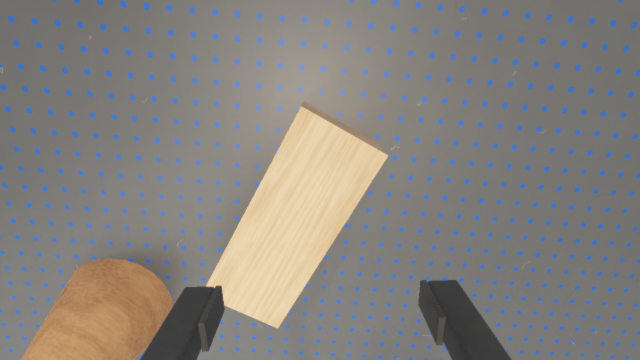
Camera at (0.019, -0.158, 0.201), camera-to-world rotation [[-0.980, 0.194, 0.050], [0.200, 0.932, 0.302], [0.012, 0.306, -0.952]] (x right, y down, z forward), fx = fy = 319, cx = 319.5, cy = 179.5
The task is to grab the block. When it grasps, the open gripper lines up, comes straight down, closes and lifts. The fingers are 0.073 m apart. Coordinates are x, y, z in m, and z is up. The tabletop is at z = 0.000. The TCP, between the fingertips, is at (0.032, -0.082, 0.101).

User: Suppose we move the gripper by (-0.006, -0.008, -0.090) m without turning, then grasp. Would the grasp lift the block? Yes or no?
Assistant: No

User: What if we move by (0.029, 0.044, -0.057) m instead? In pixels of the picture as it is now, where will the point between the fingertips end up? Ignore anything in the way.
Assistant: (286, 301)

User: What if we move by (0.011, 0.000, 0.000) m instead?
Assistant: (293, 299)
